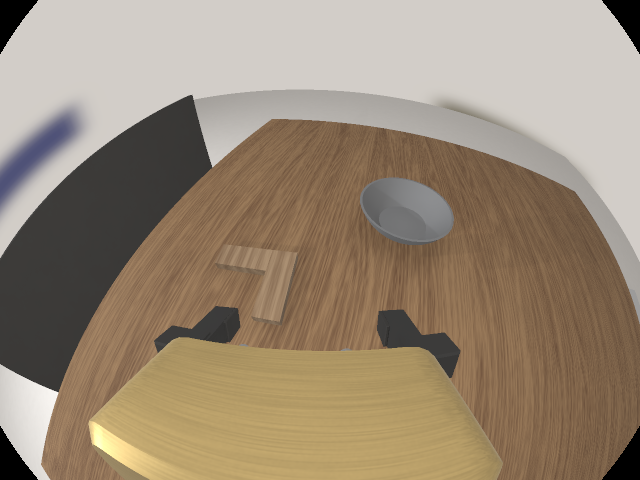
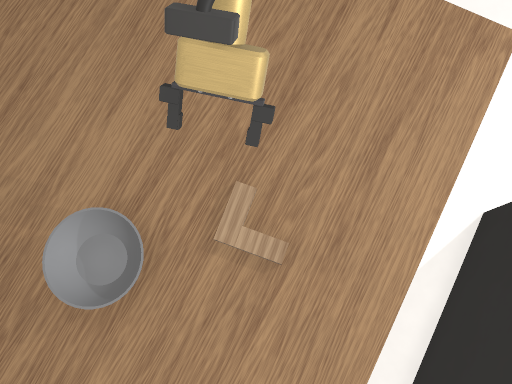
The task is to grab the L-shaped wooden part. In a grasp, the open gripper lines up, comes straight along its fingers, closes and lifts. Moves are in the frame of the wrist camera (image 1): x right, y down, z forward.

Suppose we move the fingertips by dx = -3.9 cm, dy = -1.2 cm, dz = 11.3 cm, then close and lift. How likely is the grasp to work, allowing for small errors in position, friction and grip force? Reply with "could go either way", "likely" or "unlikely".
likely
